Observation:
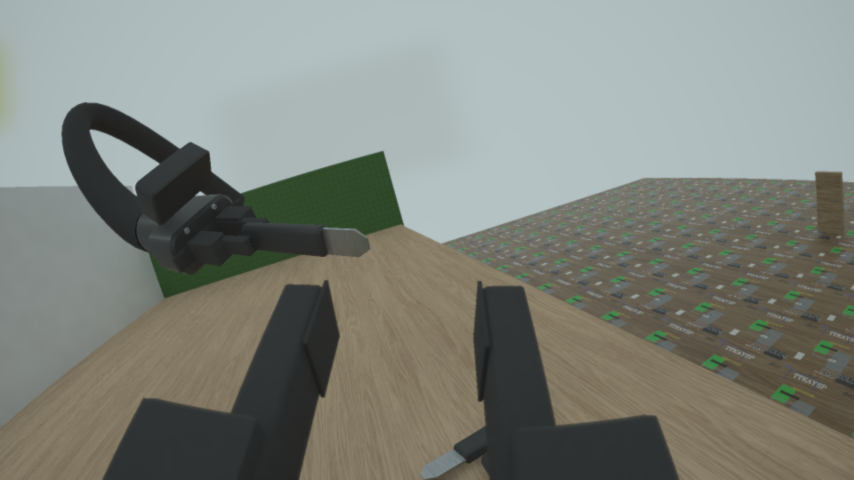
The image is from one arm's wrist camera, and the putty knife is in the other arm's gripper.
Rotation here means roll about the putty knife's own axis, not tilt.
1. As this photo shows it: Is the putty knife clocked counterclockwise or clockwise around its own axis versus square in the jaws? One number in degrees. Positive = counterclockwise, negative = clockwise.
-15
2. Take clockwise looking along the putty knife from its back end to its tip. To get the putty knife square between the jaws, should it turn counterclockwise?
No
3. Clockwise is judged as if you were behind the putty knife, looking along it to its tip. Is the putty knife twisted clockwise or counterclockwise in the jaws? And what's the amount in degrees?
Counterclockwise, 15°
